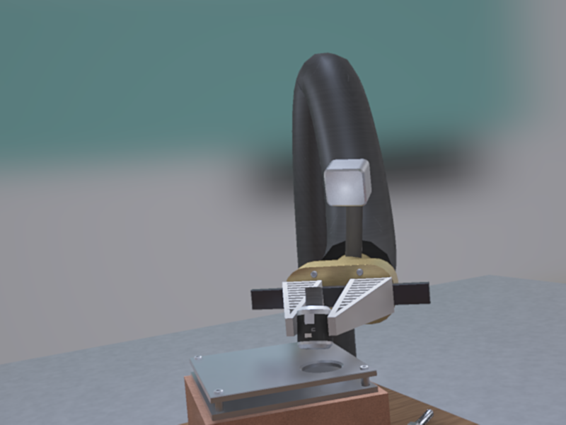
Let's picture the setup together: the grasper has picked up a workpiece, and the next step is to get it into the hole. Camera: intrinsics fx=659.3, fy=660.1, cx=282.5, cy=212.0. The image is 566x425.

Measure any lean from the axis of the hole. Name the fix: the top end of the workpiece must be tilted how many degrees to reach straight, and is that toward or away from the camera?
18 degrees toward the camera
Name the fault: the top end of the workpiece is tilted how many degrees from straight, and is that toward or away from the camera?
18 degrees away from the camera
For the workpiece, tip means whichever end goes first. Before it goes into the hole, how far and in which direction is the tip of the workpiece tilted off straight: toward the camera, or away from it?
18° toward the camera
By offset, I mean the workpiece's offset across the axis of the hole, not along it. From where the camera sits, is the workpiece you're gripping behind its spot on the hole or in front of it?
In front
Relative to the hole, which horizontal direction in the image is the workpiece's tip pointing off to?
Left
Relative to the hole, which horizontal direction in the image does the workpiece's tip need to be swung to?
Right
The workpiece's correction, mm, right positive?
2.9 mm
